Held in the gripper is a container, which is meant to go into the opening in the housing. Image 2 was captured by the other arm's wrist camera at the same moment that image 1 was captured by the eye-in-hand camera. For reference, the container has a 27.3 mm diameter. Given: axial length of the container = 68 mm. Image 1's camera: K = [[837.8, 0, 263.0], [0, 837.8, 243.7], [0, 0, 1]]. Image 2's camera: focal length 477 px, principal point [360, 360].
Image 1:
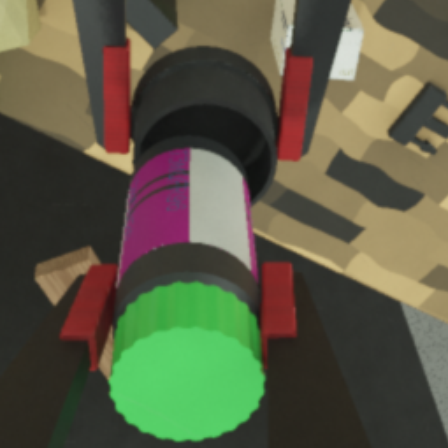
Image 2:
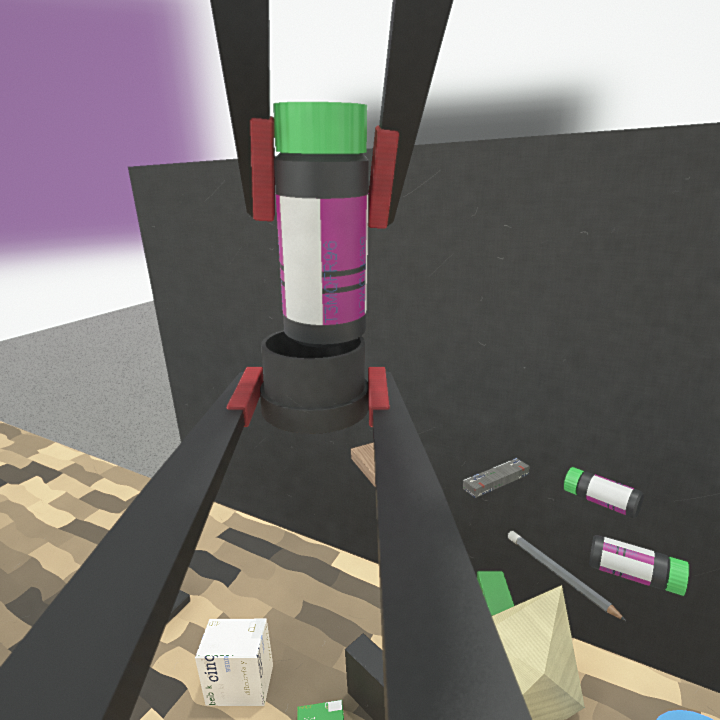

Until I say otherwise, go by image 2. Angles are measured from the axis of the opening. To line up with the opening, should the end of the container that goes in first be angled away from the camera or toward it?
toward
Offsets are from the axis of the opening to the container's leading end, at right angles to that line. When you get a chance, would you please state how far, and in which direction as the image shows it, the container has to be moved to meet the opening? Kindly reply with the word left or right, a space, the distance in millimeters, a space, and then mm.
left 3.9 mm
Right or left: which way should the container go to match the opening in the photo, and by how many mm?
Left, 3.9 mm
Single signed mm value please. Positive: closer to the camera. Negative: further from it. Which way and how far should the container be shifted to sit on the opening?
4.9
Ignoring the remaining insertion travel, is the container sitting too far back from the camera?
Yes.
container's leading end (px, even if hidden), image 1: [189, 184]
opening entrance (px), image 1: [205, 163]
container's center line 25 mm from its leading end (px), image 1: [188, 243]
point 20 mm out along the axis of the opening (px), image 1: [206, 214]
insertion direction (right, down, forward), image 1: [-0.07, -0.62, 0.78]
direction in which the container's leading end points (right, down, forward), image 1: [-0.07, -0.56, 0.83]
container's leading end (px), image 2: [325, 333]
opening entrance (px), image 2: [313, 341]
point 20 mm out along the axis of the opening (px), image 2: [311, 280]
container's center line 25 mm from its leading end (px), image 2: [323, 259]
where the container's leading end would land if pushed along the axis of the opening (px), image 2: [325, 336]
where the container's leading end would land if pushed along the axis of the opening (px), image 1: [189, 181]
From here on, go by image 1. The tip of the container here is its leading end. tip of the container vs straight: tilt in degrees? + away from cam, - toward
+4°
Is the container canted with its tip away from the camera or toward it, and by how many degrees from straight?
Tip away from the camera, 4°
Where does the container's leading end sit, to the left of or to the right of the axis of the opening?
left
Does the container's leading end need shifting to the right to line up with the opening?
yes
